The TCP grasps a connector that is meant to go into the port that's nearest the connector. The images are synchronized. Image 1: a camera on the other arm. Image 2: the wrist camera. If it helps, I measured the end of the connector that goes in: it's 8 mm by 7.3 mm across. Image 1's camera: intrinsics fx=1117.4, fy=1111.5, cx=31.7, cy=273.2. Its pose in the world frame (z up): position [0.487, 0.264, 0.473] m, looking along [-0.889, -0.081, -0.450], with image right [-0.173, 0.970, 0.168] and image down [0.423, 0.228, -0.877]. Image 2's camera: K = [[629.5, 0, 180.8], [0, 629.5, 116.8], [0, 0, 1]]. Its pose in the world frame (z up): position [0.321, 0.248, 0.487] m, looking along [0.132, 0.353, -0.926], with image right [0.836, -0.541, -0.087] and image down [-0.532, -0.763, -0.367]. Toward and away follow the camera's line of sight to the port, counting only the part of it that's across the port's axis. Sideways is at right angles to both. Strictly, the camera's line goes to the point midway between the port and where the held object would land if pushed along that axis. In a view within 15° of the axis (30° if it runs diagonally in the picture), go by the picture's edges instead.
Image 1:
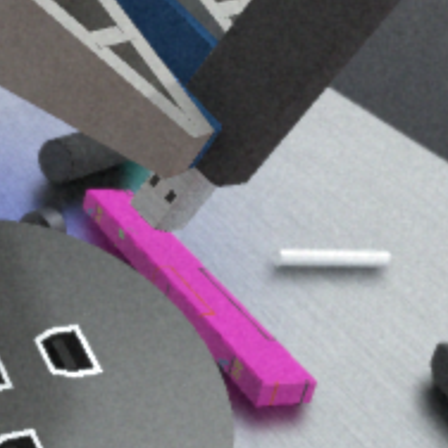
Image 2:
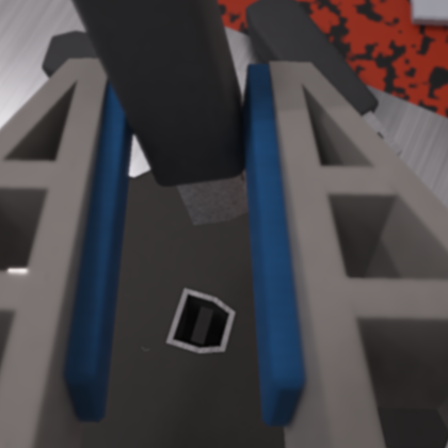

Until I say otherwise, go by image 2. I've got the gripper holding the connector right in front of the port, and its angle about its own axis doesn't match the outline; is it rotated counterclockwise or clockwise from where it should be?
It's rotated 16° counterclockwise from where it should be.
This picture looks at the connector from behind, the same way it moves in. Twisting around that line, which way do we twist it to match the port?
Clockwise.
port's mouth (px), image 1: (66, 352)
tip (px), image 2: (222, 196)
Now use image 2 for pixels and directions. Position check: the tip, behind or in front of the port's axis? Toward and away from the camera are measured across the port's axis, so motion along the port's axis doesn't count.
behind
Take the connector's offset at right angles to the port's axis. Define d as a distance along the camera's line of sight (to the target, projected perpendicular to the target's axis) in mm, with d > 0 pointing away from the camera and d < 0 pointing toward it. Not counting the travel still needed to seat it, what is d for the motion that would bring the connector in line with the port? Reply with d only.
-1
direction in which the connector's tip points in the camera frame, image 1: [-0.52, 0.70, 0.49]
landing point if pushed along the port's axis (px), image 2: (206, 319)
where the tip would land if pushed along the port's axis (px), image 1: (65, 356)
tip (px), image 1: (152, 214)
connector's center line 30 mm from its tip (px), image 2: (158, 15)
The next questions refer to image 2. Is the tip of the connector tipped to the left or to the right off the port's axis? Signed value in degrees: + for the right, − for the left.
16
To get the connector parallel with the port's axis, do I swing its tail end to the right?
yes
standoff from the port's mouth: 36 mm
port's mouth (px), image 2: (202, 322)
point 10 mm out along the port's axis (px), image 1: (87, 316)
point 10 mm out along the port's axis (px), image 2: (205, 295)
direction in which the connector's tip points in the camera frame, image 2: [0.25, 0.66, 0.71]
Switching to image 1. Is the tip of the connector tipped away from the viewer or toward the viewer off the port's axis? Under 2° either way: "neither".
toward
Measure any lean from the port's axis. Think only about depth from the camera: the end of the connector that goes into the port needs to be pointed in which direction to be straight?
Away from the camera
